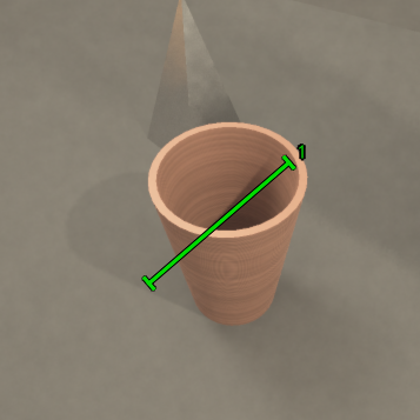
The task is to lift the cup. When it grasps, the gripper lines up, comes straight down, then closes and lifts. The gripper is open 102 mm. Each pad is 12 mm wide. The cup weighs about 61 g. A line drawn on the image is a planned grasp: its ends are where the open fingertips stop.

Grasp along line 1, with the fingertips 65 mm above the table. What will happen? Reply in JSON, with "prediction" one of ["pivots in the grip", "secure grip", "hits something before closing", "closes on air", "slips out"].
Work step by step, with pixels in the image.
Open fingertips: [149, 283] and [288, 162]
Way in: clear.
The fingers overlap it by 33 mm from their tips.
Width at the pads: 69 mm
Once gripped, the pads press on it head-on.
Weight: about 61 g
Center of mass: [231, 241], 4 mm horizontally from the middle of where it's gripped
The pads can hold that.
Answer: {"prediction": "secure grip"}
